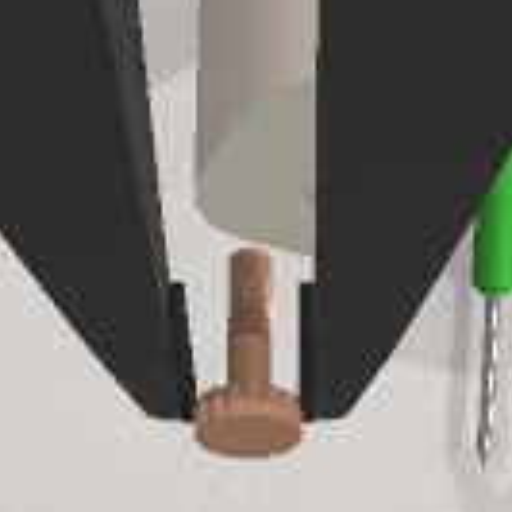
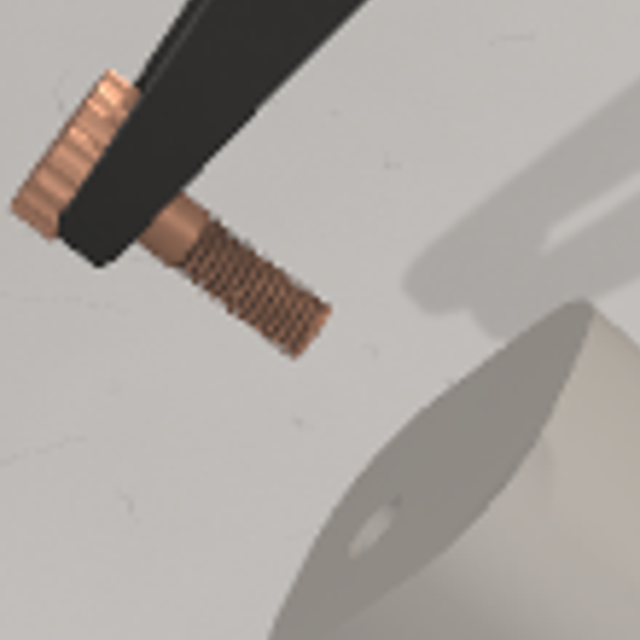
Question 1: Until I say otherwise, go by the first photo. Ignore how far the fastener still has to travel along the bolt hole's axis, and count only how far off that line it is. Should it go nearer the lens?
No
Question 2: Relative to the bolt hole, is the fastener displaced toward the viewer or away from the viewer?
Toward the viewer
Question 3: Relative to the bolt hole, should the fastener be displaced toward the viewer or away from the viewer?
Away from the viewer
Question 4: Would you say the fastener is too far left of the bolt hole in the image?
Yes
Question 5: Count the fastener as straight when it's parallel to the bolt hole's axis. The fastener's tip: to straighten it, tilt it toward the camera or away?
Away, by 3°.
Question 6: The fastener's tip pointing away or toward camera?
toward
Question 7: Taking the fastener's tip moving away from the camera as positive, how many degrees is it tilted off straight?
-3°
